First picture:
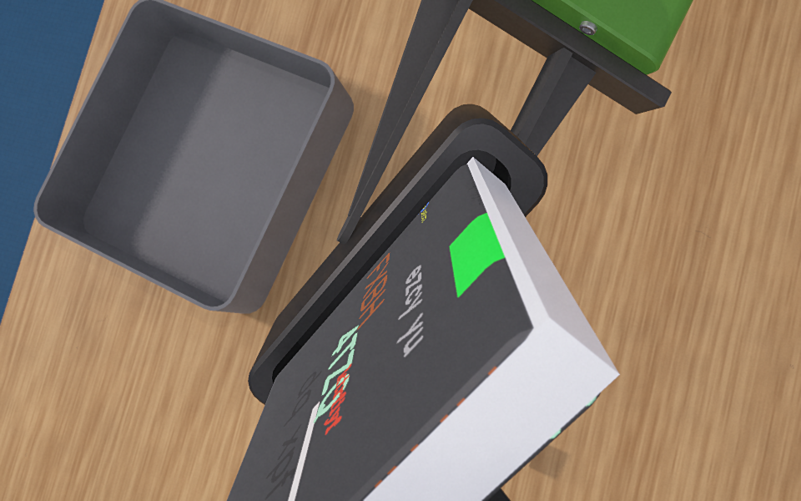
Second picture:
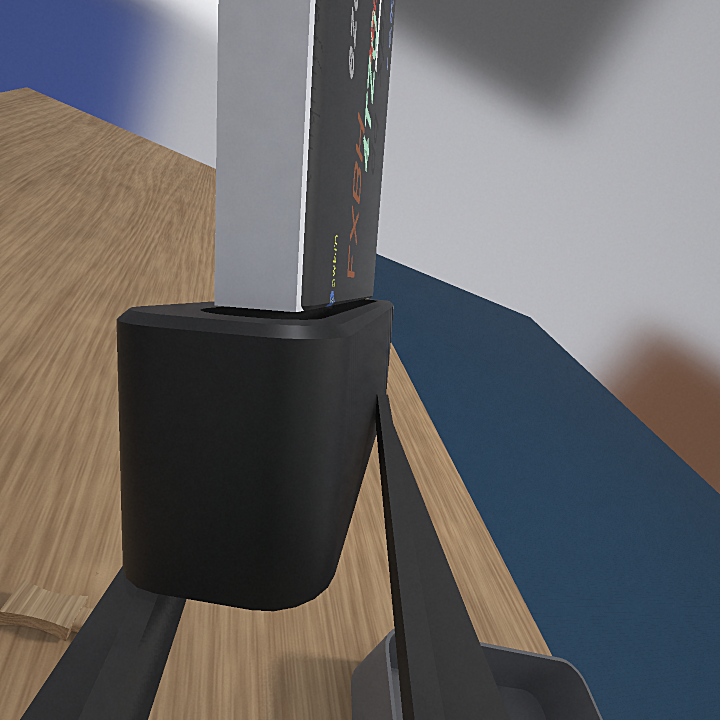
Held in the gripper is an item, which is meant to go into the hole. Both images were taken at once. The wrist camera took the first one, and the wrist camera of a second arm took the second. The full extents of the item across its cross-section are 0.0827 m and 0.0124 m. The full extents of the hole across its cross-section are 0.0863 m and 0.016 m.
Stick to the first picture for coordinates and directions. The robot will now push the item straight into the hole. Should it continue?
Yes. It's lined up and straight, so push it straight in.
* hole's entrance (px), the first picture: [384, 287]
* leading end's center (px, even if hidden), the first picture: [380, 292]
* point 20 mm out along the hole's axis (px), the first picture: [380, 322]
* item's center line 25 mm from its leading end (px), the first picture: [374, 338]
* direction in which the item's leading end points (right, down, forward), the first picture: [0.02, -0.33, 0.94]
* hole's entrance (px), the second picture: [324, 303]
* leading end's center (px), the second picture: [326, 299]
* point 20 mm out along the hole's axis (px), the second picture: [330, 205]
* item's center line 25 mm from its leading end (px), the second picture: [333, 177]
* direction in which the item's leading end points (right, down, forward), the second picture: [-0.07, 0.98, 0.17]
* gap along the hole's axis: 1 mm
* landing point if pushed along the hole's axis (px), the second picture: [326, 303]
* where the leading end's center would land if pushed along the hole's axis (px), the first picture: [380, 291]
